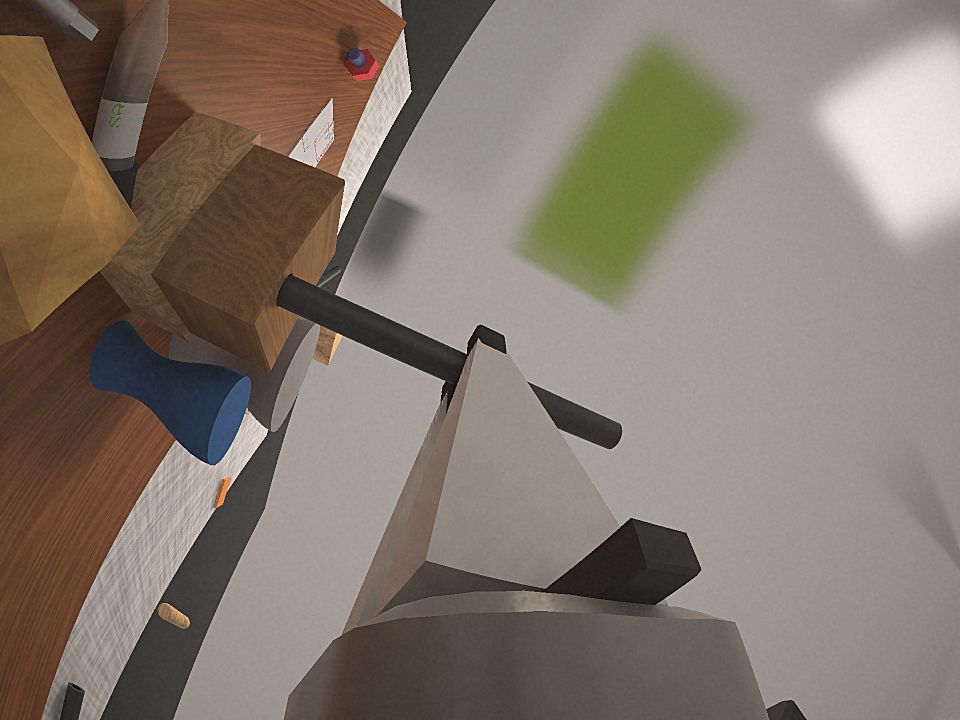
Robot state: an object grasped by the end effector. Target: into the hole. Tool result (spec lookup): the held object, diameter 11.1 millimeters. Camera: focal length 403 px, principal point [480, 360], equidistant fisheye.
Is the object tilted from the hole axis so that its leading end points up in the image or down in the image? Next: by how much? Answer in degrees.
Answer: up, 0.1°
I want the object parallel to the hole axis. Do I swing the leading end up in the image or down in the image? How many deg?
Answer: down, 0.1°
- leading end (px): [285, 290]
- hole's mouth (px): [284, 290]
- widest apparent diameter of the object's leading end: 34 px
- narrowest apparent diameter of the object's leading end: 9 px
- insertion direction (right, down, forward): [-0.89, -0.40, -0.24]
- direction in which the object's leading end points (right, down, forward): [-0.88, -0.40, -0.24]
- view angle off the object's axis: 74.4°
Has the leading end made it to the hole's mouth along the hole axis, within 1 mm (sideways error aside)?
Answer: yes
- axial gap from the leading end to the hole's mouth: 0 mm
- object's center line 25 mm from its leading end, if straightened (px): [352, 321]
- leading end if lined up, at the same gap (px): [285, 290]
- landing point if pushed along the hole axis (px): [284, 290]
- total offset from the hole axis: 0 mm
